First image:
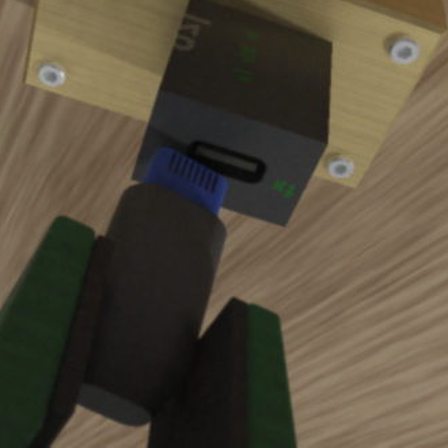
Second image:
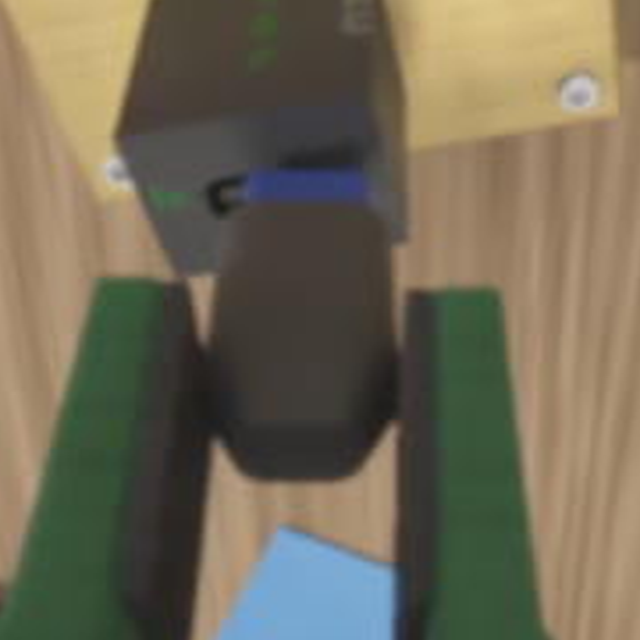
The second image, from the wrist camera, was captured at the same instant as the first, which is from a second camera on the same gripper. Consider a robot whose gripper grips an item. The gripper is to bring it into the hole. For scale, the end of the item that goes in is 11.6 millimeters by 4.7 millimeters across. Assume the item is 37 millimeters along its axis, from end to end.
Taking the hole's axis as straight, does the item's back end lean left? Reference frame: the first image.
yes

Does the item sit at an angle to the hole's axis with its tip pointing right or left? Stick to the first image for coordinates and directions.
right

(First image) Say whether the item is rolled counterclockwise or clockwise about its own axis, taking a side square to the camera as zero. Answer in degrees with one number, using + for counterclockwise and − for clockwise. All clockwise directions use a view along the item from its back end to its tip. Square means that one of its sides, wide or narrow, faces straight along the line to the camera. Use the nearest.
-14

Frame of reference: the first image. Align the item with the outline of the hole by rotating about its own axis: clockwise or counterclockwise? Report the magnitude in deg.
counterclockwise, 13 degrees

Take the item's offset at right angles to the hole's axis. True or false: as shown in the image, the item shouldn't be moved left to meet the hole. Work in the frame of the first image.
True

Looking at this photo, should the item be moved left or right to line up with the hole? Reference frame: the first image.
It should be moved right.

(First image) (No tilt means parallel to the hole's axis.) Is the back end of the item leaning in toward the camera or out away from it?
away
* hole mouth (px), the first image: [225, 162]
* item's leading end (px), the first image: [189, 170]
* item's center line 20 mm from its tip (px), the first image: [151, 282]
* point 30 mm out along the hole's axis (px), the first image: [192, 329]
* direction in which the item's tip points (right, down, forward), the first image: [0.20, -0.67, 0.72]
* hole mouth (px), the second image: [266, 193]
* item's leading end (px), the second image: [307, 190]
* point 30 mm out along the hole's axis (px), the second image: [240, 420]
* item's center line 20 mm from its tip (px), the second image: [303, 315]
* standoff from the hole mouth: 2.4 mm
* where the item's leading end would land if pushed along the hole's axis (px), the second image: [309, 174]
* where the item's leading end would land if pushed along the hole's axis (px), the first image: [192, 159]

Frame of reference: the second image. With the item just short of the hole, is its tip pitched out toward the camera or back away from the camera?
Back away from the camera

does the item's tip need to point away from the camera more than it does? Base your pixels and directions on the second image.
no
